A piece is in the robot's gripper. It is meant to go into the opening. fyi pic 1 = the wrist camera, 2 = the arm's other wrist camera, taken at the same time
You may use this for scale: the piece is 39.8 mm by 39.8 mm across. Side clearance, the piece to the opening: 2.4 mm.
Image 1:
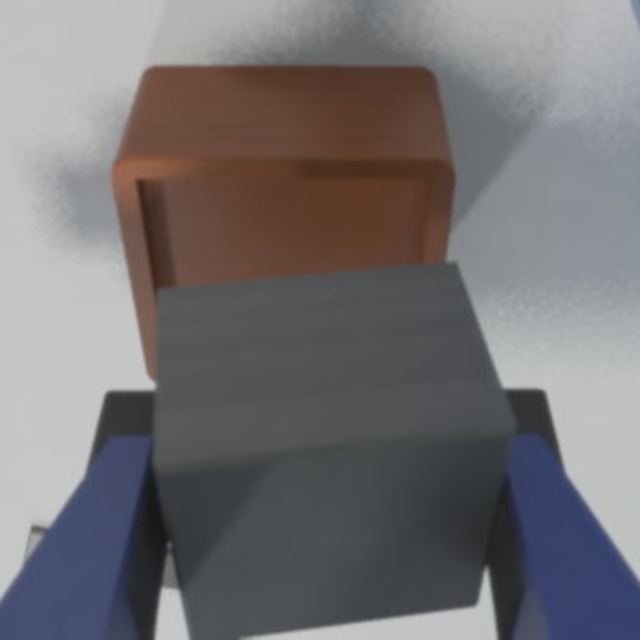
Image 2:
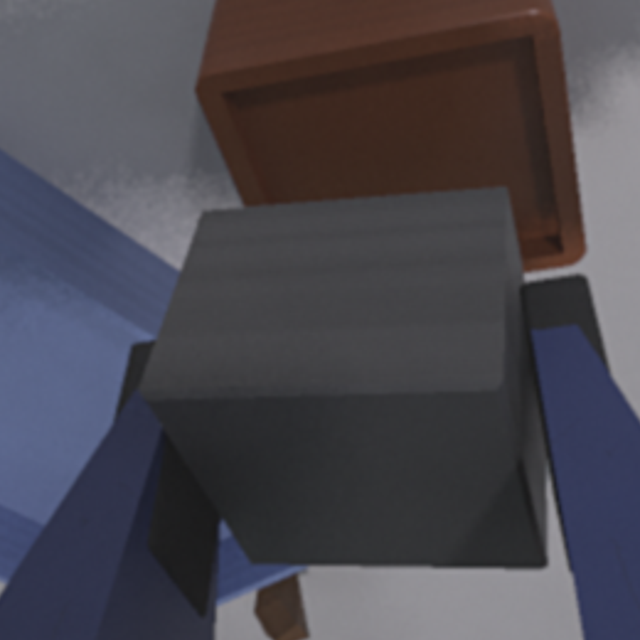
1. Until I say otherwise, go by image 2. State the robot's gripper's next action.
Swing the piece's rear end 7° to the right, pivoting on its leading end. Move the piece 3.7 mm to the right and 3.1 mm nearer to the camera. Then push it straight in.
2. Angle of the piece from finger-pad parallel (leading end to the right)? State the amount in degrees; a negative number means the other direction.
7
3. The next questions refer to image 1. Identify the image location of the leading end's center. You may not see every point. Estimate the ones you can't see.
[310, 370]
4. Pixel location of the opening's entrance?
[286, 286]
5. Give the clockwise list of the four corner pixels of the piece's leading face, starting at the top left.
[164, 288], [449, 262], [429, 436], [191, 464]
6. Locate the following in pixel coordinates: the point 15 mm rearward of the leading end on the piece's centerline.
[324, 456]
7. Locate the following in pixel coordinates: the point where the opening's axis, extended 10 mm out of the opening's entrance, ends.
[284, 330]
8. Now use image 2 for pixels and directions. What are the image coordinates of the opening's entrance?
[405, 179]
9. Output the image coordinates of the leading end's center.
[383, 295]
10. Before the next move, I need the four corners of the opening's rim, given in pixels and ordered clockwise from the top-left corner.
[220, 92], [532, 34], [564, 253], [303, 294]
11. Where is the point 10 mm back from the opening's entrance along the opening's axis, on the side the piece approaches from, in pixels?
[407, 225]
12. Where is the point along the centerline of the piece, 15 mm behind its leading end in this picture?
[370, 389]
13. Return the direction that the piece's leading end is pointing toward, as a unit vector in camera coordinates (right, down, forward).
[0.12, -0.64, 0.76]
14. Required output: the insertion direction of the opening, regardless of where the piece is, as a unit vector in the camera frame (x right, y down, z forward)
[-0.01, -0.62, 0.78]
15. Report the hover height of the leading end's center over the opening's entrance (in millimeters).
20.3
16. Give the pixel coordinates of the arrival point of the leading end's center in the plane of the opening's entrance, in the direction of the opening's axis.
[381, 194]
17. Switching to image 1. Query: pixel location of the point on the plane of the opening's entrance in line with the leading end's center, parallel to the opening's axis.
[312, 275]
